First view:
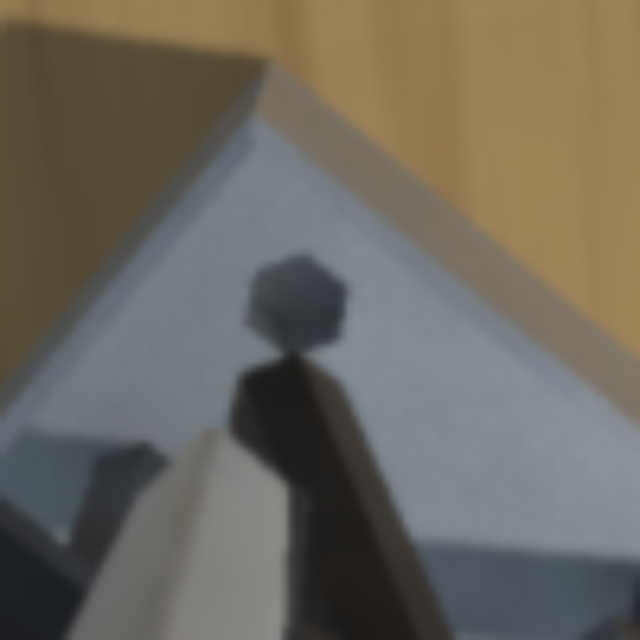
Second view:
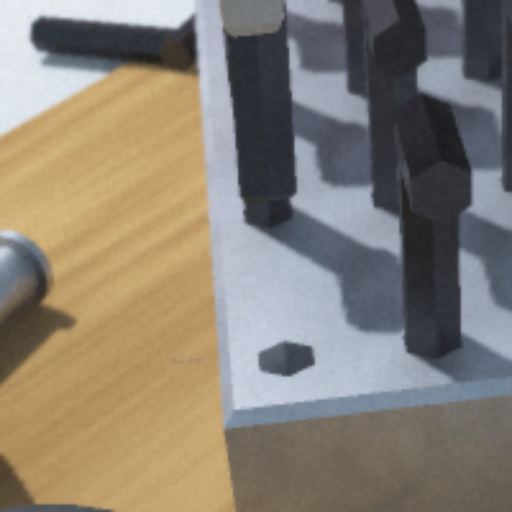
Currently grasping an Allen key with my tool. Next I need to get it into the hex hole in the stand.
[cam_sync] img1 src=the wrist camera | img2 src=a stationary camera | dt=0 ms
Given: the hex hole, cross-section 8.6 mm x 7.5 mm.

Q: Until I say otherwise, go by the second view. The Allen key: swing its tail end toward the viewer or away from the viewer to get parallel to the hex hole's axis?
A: toward
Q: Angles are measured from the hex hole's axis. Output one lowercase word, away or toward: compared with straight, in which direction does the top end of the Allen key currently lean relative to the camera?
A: away
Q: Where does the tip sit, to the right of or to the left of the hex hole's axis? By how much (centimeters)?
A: 0.0 cm
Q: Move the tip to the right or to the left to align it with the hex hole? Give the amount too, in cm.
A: 0.0 cm
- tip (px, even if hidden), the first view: (282, 399)
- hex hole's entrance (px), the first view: (296, 305)
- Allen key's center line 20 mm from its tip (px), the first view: (354, 581)
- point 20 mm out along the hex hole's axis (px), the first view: (285, 381)
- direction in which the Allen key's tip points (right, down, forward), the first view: [-0.25, -0.47, 0.85]
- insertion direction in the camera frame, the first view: [0.00, -0.23, 0.97]
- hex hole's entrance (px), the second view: (286, 358)
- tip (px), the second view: (268, 197)
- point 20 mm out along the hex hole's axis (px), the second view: (272, 225)
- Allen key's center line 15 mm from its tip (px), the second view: (260, 69)
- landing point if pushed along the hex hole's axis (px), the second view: (286, 358)
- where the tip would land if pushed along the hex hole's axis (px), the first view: (296, 305)
